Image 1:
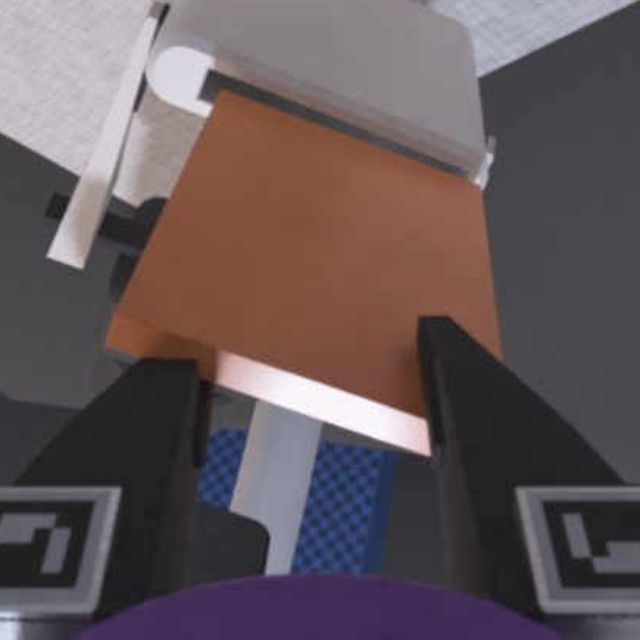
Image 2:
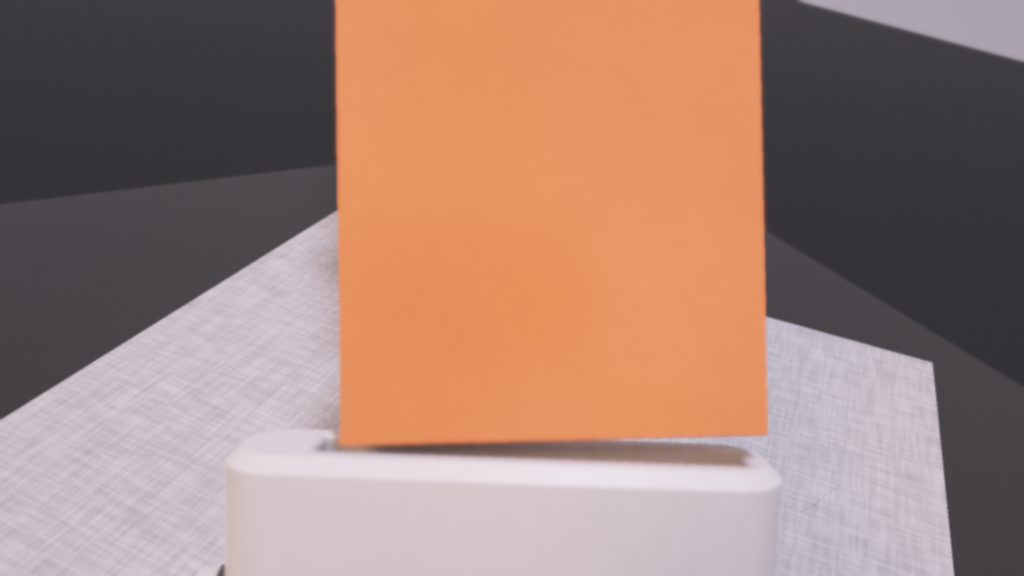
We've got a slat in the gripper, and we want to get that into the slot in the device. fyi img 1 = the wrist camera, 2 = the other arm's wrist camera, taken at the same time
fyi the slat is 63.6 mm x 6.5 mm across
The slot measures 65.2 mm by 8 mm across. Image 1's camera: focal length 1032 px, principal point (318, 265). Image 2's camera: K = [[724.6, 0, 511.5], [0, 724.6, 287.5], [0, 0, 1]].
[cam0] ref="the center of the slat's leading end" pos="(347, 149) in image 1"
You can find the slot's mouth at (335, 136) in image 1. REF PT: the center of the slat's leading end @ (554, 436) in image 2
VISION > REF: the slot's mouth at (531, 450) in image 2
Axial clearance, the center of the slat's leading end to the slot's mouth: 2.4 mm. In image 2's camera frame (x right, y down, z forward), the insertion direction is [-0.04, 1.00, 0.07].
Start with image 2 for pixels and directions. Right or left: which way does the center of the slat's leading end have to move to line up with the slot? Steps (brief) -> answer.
Leading end at (554, 436), slot at (531, 450)
Gap along the axis ≈ 2.4 mm
Pushed straight in, it lands at (554, 452)
Its miss has a component of 22.6 px right
Scale that way ≈ 6.53 px/mm
Offset = 22.6 / 6.53 = 3.5 mm
Final answer: Left
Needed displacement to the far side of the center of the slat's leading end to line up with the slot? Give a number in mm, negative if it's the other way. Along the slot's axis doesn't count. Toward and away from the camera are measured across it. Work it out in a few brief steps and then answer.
Image 2: leading end at (554, 436), slot at (531, 450)
Image 1: leading end at (347, 149), slot at (335, 136)
Let g be the gap along the axis, d the offset away from image 2's camera, and s the offset to the right in image 2
s ≈ 3.5 mm
In image 2 it looks 2.1 mm out along the axis: 0.96 g + 0.29 d = 2.1
In image 1 it looks 2.7 mm out along the axis: 0.48 g - 0.82 d + 0.29 s = 2.7
Solving: g = 2.4 mm, d = -0.7 mm
Final answer: 0.7
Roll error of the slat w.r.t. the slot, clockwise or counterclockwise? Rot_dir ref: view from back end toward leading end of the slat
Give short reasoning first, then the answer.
Across its leading end, its midline runs from (344, 441) to (759, 432)
Matched to the slot, that would run from (346, 439) to (763, 433)
So it's rolled about 3° counterclockwise
Final answer: Counterclockwise
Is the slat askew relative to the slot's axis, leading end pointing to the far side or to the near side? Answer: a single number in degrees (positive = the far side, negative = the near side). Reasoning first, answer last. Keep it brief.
If it were straight, the slat would be seen about 74° from end-on
It's seen about 79° from end-on
Its back end leans 79 - 74 = 5° to the far side, so its leading end points to the near side
Final answer: -5
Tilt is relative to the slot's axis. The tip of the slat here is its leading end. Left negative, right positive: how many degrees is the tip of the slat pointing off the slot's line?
3°
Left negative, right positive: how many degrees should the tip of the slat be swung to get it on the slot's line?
-3°
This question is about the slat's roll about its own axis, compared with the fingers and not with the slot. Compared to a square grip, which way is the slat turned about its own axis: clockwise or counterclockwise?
Clockwise
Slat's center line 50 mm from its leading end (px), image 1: (331, 255)
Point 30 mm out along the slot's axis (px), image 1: (327, 206)
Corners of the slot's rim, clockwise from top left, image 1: (208, 68), (470, 173), (455, 199), (197, 98)
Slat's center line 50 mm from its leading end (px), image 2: (549, 110)
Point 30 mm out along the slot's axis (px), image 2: (539, 255)
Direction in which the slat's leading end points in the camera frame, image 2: [0.01, 1.00, -0.02]
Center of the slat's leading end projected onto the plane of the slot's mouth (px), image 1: (348, 144)
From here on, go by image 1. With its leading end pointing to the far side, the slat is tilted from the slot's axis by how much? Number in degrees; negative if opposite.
6
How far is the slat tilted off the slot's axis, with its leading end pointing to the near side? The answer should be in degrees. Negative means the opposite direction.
-6
